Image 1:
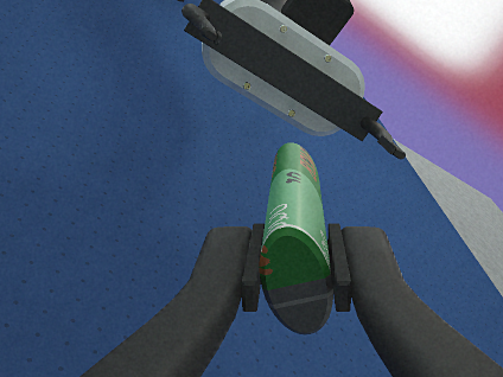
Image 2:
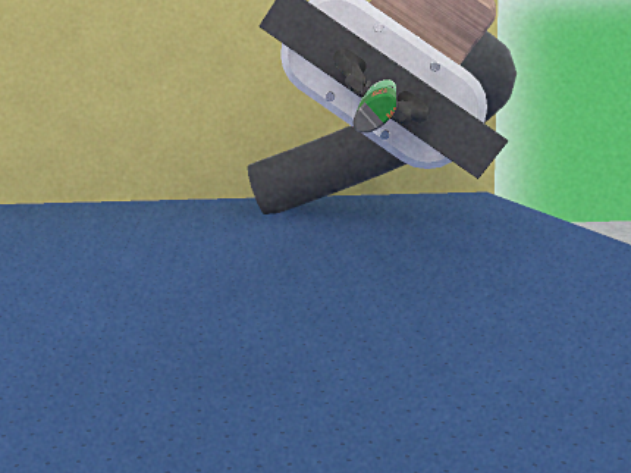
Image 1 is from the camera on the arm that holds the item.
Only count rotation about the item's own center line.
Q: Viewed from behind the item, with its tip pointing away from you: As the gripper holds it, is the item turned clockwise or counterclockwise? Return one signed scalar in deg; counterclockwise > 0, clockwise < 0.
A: 13.2
